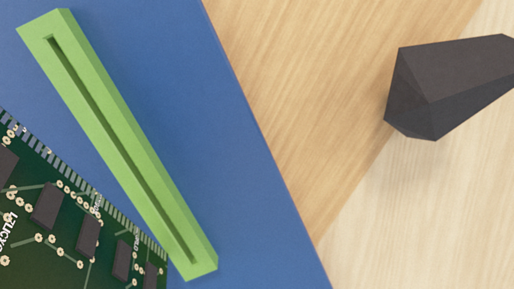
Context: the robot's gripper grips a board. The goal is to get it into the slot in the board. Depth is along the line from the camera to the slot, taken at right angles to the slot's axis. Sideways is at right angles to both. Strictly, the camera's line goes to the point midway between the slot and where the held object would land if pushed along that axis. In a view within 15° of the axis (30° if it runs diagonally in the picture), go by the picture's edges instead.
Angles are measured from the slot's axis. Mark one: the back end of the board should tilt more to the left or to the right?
left
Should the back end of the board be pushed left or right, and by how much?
Left, 15°
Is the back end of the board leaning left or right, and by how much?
Right, 15°
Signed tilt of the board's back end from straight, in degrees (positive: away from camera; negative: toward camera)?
+11°
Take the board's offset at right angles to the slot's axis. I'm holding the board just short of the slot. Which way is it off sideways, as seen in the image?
Left.
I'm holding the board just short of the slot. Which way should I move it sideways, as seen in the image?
Right.
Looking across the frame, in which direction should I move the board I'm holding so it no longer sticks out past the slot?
To the right.
